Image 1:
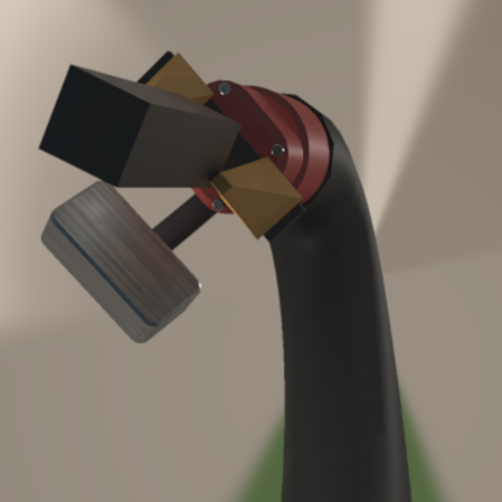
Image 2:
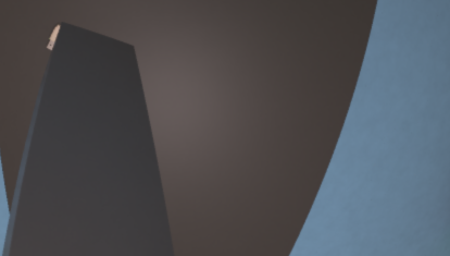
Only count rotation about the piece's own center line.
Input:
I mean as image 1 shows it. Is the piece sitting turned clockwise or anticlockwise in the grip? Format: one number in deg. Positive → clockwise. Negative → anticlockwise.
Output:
-23

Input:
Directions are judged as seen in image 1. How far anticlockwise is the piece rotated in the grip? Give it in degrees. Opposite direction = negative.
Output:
23

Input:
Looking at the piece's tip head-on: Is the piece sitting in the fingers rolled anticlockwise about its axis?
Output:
yes
